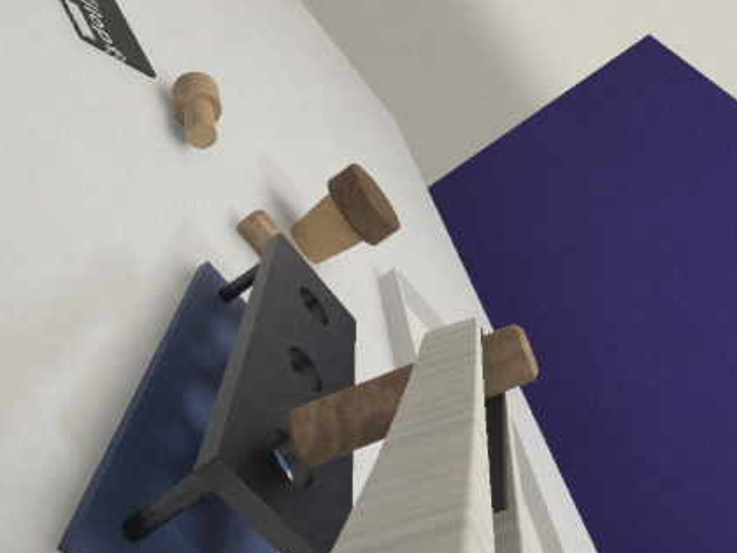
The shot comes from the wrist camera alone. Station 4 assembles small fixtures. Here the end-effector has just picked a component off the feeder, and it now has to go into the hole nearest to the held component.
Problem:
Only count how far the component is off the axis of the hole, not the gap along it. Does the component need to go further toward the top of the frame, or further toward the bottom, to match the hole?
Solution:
Further toward the bottom

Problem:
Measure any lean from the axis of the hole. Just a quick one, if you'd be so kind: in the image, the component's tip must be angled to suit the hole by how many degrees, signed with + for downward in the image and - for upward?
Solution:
+13.2°

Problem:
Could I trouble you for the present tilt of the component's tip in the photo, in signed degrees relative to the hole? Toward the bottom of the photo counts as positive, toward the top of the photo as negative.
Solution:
-13.2°

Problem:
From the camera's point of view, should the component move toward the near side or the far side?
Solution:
Toward the far side.

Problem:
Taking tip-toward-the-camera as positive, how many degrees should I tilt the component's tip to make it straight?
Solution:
-8.9 degrees

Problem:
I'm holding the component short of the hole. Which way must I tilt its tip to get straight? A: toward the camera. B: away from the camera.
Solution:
B
